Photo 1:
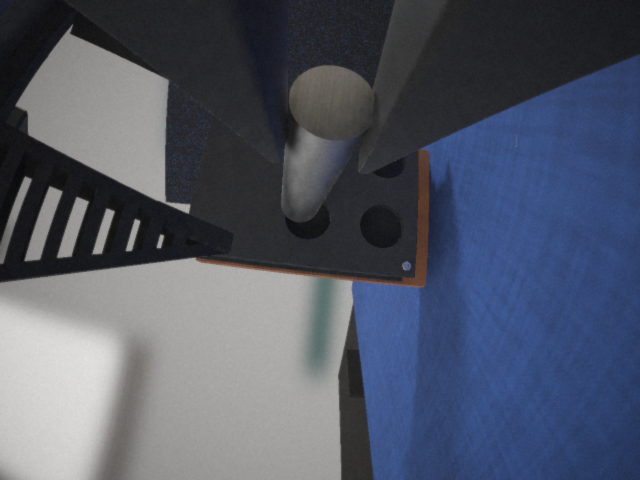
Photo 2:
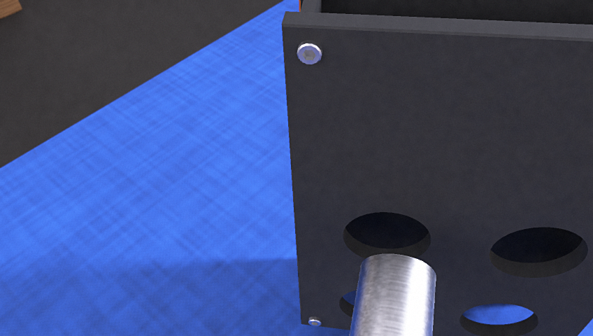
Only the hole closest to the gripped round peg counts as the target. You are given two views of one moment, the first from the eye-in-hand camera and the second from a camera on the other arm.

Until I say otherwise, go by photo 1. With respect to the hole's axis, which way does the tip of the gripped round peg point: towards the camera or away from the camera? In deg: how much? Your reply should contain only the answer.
5.3° away

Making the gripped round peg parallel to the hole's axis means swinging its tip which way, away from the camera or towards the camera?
towards

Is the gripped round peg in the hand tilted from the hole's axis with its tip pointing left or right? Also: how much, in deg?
4.5° left

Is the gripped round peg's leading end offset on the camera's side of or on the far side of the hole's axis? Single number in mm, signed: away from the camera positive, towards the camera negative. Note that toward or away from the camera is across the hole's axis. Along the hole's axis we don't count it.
3

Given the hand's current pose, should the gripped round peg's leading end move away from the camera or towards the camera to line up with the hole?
towards

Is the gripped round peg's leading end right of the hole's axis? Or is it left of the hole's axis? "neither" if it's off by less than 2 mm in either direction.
left
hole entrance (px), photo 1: (307, 217)
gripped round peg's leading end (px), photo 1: (300, 203)
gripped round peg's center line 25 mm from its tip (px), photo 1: (304, 190)
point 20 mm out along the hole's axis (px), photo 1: (308, 205)
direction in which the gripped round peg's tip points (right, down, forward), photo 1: [-0.13, 0.11, 0.99]
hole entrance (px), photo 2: (386, 239)
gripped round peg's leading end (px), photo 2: (397, 272)
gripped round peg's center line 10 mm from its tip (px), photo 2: (393, 308)
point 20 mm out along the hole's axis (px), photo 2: (384, 303)
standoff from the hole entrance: 13 mm
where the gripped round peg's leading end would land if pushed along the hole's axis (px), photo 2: (398, 230)
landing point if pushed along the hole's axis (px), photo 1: (300, 211)
